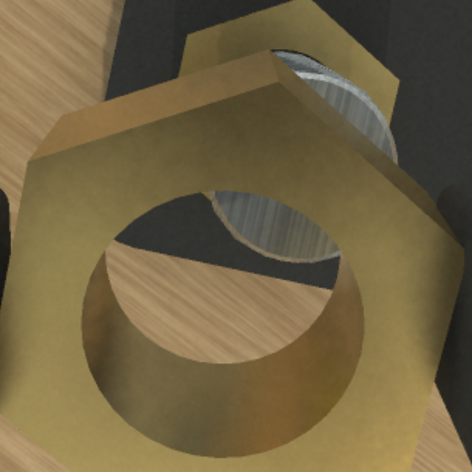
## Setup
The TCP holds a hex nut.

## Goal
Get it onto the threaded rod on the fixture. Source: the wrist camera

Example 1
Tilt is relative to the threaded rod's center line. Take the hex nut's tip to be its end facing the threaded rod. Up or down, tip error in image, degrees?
Up 6°
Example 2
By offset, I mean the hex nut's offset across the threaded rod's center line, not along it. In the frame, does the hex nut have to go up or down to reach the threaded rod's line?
It has to go up in the frame.
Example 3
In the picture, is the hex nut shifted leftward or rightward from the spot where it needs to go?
It's shifted leftward.
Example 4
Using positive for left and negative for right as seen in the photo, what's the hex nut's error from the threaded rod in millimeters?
+9.3 mm
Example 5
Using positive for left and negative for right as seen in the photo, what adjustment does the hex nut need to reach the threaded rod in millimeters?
-9.3 mm
